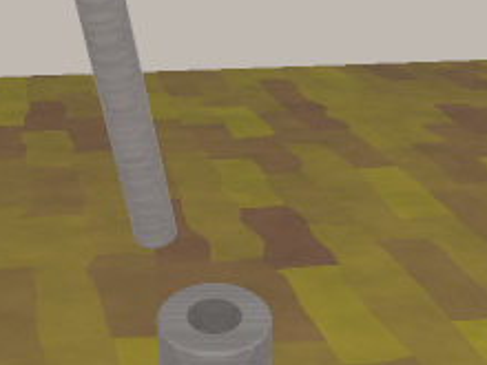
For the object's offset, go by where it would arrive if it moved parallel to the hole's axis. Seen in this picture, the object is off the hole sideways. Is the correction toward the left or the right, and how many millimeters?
Toward the right, 6 mm
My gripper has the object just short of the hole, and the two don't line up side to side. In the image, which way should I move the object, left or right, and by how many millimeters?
Right, 6 mm
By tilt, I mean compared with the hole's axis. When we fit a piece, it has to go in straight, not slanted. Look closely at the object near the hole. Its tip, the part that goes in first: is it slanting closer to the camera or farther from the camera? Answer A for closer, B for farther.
B
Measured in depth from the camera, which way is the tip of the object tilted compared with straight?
Away from the camera
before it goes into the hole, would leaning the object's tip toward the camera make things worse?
no
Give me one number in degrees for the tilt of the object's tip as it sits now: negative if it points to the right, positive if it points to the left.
-8.6°
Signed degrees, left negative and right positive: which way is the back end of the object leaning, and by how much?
-8.6°
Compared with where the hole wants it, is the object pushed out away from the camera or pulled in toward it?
Pushed out
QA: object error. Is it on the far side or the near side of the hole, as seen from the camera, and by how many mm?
Far side, 4 mm
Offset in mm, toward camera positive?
-4 mm
